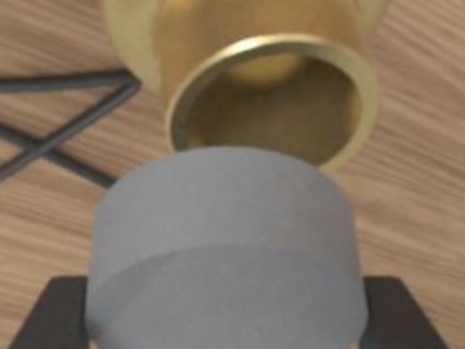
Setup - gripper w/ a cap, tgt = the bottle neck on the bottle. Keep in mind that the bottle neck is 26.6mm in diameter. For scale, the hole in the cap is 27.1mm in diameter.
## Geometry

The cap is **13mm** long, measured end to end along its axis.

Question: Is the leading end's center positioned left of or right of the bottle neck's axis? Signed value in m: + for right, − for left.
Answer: -0.008

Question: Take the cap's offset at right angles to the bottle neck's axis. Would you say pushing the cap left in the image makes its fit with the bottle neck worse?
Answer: Yes

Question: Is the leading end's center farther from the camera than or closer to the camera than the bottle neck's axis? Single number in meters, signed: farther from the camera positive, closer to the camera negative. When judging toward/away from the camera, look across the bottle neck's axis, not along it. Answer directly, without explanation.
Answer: 0.006

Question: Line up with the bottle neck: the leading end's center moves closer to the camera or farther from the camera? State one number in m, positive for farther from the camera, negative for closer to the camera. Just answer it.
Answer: -0.006

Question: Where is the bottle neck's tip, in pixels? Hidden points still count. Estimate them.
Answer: (273, 124)

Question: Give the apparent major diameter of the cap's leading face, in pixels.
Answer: 260

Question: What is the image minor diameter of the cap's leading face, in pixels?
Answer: 156

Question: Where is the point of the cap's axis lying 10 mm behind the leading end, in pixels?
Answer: (224, 303)

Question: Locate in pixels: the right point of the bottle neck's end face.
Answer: (378, 104)

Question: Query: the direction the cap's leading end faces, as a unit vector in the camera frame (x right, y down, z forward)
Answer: [0.00, -0.82, 0.57]

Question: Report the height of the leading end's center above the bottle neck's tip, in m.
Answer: 0.010

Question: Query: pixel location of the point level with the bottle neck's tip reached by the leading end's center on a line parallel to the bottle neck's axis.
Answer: (213, 169)
